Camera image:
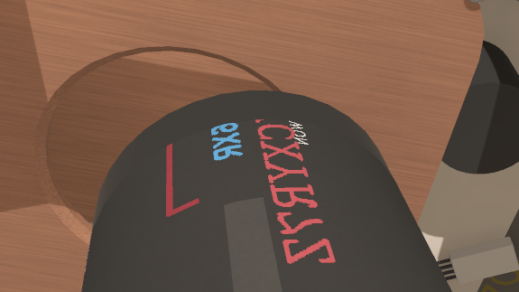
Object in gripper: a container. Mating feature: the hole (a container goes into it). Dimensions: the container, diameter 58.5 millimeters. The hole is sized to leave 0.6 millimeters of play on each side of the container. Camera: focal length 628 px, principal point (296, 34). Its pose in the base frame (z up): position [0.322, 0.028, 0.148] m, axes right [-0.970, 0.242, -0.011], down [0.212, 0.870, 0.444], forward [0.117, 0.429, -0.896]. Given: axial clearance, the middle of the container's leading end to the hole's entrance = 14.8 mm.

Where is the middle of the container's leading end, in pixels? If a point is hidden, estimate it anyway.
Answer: (247, 213)
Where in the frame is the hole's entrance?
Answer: (177, 172)
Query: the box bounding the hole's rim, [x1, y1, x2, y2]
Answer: [43, 55, 310, 270]
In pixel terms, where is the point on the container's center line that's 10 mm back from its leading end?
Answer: (253, 248)
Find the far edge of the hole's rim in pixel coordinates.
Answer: (162, 268)
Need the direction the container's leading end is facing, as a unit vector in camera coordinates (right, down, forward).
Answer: [-0.18, -0.41, 0.89]
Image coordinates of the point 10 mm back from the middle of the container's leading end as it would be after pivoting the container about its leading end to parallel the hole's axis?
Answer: (243, 250)
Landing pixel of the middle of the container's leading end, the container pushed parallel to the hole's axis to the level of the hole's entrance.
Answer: (253, 166)
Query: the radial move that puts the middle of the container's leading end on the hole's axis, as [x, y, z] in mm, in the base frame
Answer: [16.8, -2.2, 0.0]
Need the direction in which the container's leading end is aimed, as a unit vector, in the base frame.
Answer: [0.19, -0.02, -0.98]
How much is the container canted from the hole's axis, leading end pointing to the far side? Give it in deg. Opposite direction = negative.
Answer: 4
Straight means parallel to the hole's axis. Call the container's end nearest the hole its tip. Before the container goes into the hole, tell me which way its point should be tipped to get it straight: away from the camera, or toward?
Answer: Toward
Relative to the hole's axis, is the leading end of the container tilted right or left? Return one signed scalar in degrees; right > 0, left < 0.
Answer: -10
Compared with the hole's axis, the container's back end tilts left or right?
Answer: Right
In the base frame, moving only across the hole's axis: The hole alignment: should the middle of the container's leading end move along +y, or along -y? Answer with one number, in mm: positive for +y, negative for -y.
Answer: -2.2
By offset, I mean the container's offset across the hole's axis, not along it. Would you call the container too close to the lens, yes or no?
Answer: Yes
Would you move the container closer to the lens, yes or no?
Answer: No
